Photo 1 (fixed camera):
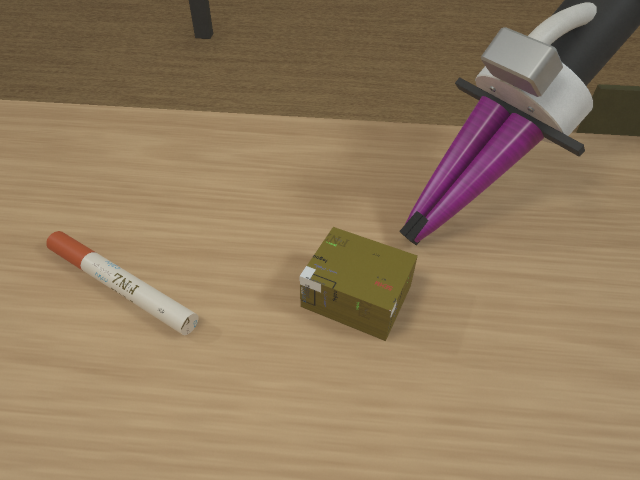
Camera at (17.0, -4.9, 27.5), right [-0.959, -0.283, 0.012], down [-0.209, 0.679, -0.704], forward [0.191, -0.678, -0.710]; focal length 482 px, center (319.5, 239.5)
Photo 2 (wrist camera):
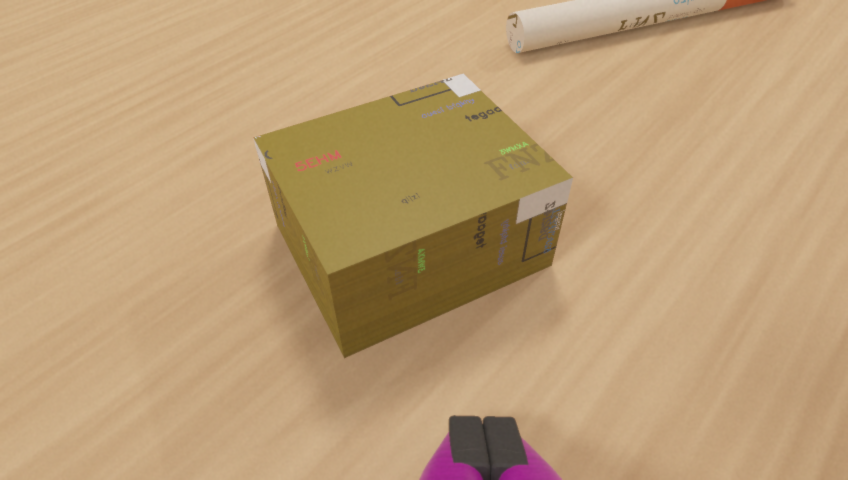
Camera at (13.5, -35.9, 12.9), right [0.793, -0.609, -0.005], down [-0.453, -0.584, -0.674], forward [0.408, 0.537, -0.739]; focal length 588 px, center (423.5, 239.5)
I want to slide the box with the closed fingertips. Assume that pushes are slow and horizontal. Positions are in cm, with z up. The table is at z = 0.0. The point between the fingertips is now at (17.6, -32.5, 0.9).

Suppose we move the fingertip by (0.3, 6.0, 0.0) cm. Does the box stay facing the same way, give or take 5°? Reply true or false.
false

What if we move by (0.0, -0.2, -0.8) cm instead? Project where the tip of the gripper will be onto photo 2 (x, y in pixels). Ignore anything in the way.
(485, 467)
